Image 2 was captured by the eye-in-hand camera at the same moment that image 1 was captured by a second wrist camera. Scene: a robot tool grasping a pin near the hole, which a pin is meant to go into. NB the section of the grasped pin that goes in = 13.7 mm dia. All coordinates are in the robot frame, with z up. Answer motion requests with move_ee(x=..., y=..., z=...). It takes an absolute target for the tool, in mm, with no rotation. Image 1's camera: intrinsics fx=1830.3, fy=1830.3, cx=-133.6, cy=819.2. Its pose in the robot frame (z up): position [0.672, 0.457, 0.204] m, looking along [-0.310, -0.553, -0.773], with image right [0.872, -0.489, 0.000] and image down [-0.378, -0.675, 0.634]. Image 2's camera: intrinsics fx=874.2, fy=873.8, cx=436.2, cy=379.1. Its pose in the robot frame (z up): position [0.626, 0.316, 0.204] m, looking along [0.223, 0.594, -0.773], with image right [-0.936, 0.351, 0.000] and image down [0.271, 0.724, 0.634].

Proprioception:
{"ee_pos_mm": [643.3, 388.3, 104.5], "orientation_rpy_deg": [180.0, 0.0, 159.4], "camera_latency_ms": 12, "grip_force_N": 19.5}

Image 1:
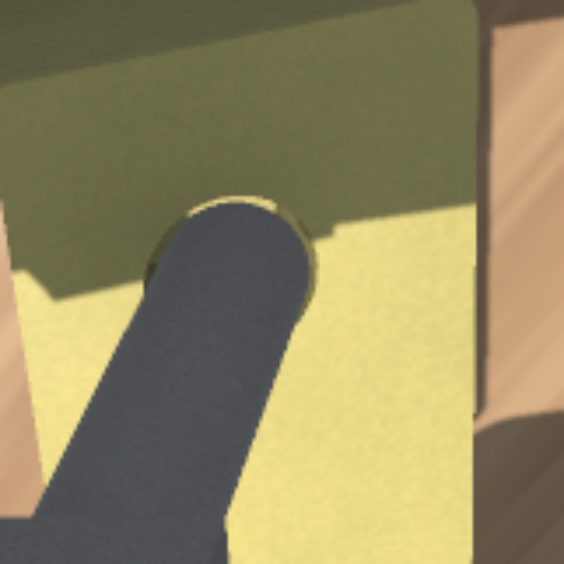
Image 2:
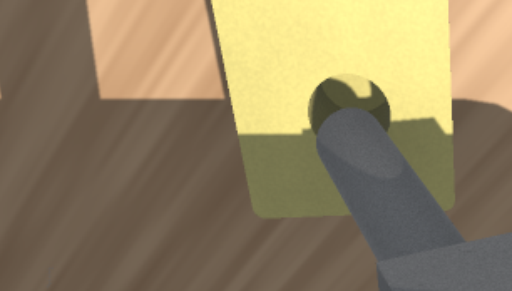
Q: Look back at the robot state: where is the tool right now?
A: [643.3, 388.3, 104.5]
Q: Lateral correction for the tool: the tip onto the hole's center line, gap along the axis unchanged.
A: move_ee(x=642.2, y=385.3, z=104.5)
